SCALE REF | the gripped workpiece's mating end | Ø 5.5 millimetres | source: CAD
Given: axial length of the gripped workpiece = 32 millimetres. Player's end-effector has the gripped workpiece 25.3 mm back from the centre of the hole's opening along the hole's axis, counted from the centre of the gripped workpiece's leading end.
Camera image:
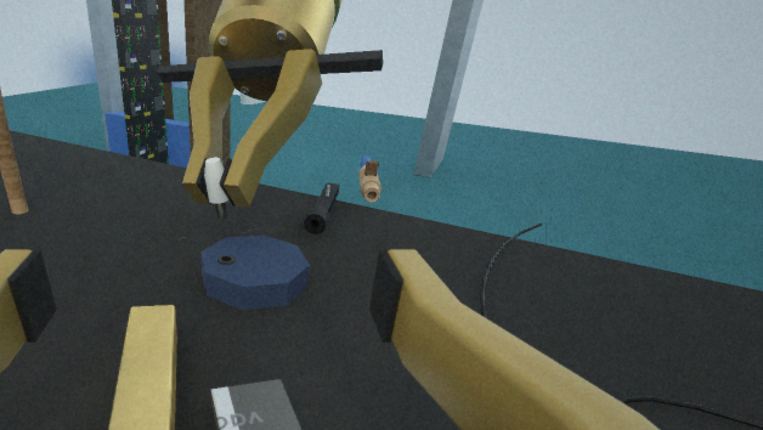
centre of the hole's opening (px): (226, 258)
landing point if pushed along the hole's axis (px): (223, 260)
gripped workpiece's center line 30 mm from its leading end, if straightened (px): (222, 162)
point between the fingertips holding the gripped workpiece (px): (216, 195)
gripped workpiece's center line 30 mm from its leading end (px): (213, 163)
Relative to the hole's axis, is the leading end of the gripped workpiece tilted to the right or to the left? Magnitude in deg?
right, 9 degrees
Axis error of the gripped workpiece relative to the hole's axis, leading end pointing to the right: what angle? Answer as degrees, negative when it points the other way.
9
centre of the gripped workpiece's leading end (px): (222, 218)
